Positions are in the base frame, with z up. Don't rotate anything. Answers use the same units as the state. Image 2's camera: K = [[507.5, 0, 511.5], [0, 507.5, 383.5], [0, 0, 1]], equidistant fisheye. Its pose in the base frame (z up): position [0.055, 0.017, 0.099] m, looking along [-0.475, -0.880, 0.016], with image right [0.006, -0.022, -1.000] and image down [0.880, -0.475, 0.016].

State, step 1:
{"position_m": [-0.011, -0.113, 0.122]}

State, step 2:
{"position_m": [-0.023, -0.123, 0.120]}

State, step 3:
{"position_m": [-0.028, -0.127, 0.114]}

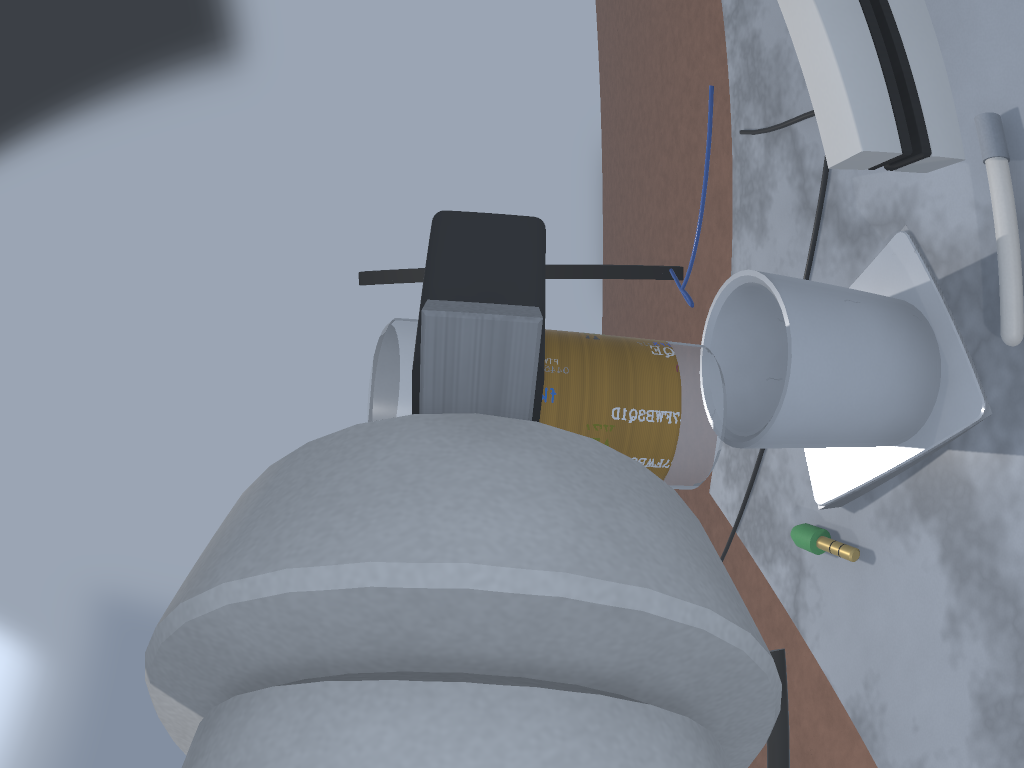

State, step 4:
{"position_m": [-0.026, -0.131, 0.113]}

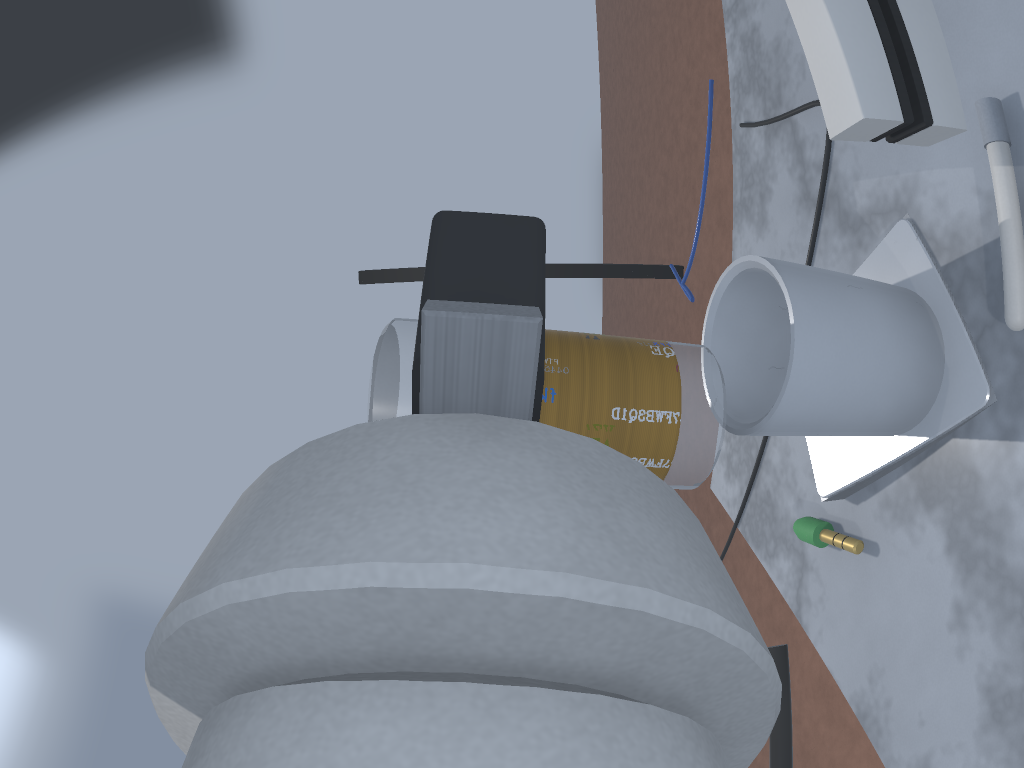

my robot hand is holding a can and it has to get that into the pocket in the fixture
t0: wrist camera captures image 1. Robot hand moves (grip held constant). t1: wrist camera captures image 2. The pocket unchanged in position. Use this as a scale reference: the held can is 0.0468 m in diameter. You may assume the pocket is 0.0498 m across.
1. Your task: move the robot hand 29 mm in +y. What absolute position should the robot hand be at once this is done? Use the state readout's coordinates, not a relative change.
[-0.026, -0.102, 0.113]
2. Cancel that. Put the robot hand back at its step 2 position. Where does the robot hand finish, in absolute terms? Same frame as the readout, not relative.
[-0.023, -0.123, 0.120]
